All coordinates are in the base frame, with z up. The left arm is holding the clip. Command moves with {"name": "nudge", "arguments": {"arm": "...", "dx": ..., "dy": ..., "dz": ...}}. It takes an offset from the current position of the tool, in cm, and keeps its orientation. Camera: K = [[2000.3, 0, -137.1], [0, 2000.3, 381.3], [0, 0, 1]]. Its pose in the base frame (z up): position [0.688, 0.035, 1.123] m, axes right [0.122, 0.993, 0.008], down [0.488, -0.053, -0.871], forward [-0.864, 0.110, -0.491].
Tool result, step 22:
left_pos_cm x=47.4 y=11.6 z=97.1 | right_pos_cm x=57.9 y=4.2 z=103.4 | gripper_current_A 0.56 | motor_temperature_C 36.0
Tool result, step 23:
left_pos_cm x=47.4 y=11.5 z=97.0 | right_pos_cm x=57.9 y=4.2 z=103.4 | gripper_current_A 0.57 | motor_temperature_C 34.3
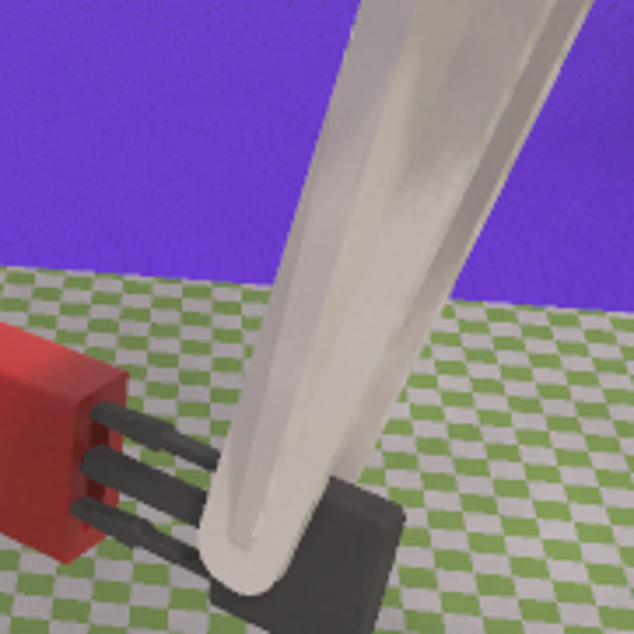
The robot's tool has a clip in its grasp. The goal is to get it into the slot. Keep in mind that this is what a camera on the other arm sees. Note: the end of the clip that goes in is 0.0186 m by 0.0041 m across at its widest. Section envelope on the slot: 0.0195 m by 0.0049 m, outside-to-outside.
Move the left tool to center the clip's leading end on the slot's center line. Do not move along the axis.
{"name": "nudge", "arguments": {"arm": "left", "dx": -0.2, "dy": 0.2, "dz": -0.3}}

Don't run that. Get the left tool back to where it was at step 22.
{"name": "nudge", "arguments": {"arm": "left", "dx": 0.0, "dy": 0.1, "dz": 0.1}}

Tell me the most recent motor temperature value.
34.3 C
